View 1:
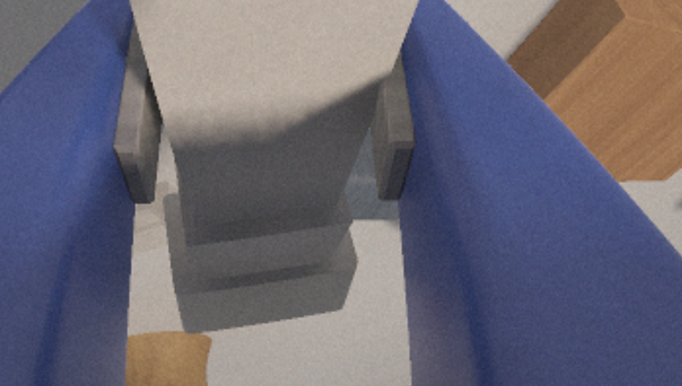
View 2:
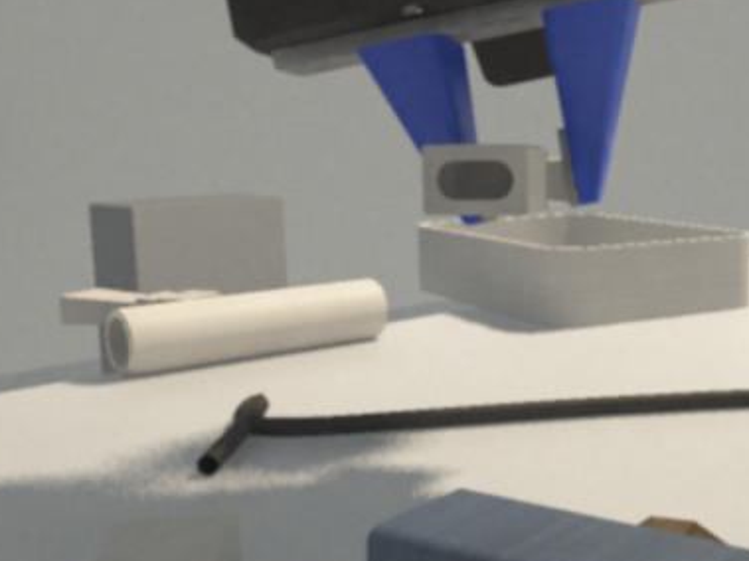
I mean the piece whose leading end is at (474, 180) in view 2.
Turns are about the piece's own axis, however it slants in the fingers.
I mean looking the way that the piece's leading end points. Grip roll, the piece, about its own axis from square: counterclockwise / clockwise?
Counterclockwise
